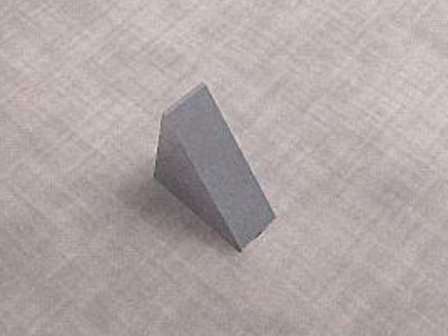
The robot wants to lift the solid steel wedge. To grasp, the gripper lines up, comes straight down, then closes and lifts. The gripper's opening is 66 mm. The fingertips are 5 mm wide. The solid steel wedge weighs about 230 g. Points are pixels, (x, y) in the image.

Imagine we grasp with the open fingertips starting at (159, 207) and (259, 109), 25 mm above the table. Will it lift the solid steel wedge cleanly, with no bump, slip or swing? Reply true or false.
true
